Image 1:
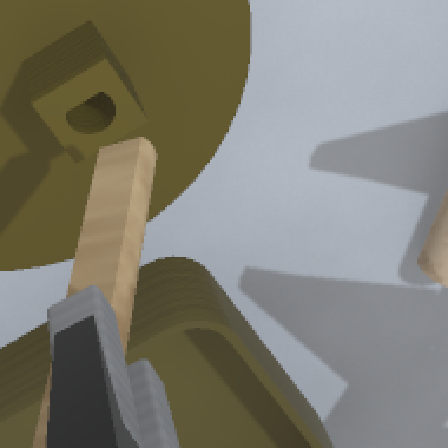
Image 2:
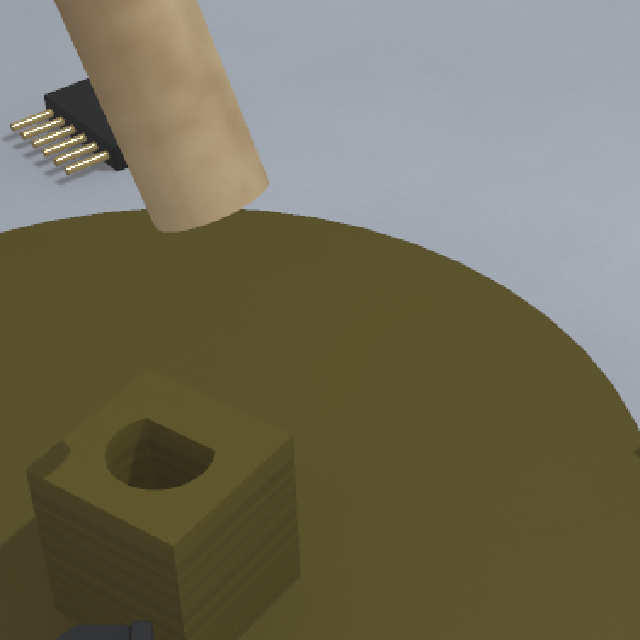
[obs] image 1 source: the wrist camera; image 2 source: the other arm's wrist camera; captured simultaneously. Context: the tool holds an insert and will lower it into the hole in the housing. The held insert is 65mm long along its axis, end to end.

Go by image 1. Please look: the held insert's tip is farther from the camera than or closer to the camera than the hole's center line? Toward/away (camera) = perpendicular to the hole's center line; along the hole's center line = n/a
Closer
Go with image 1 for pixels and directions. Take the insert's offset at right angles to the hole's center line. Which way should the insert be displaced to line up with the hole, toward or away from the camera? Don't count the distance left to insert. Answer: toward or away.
away
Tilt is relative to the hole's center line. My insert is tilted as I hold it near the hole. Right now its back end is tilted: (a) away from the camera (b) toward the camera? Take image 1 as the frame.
a
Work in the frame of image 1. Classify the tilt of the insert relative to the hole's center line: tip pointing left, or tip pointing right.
Right
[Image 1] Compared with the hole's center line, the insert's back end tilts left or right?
Left
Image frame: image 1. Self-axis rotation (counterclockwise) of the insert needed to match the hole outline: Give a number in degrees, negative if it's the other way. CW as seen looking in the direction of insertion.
2
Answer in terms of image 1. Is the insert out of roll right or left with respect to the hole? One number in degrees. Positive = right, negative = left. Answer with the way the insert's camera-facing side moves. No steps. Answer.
2
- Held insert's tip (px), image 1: (127, 153)
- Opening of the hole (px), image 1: (90, 112)
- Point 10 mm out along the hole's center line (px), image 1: (98, 136)
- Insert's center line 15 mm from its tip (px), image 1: (116, 213)
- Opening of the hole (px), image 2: (160, 451)
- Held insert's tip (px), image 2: (211, 201)
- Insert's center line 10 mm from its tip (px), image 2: (165, 92)
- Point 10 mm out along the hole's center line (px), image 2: (149, 372)
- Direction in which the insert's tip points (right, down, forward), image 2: [0.36, 0.81, 0.47]
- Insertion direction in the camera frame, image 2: [0.05, 0.73, 0.68]
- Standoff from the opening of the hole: 28.1 mm
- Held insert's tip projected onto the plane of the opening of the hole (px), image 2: (232, 446)
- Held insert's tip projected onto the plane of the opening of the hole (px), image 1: (101, 84)
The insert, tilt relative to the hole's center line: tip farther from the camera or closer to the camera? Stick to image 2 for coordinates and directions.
Closer
